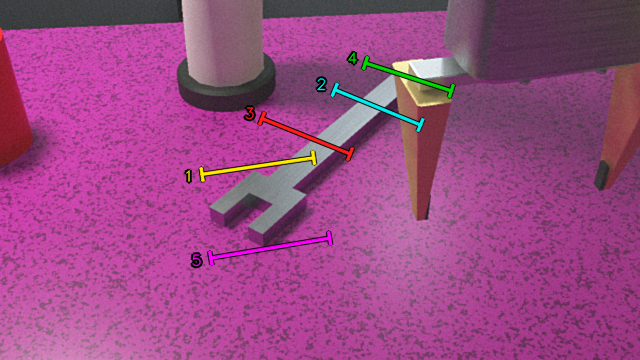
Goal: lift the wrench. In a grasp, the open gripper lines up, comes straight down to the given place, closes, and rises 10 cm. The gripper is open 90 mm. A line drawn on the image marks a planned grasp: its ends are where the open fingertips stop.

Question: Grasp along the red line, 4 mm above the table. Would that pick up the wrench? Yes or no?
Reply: Yes
